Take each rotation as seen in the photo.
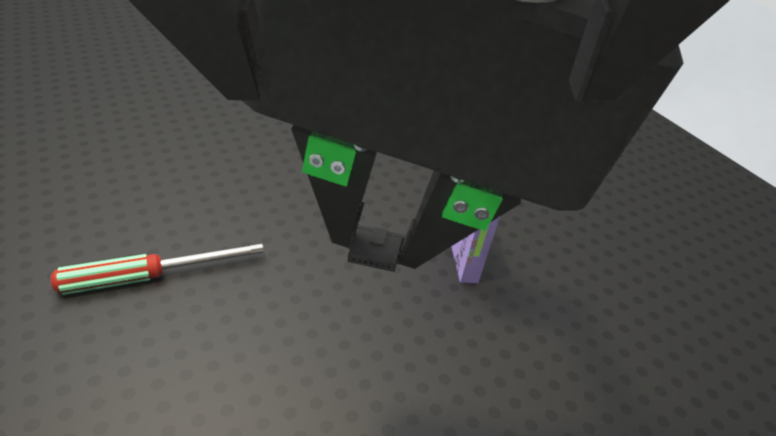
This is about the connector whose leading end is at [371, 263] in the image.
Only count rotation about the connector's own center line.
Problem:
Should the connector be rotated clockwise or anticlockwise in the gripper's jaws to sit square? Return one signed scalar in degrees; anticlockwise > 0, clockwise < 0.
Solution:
-9
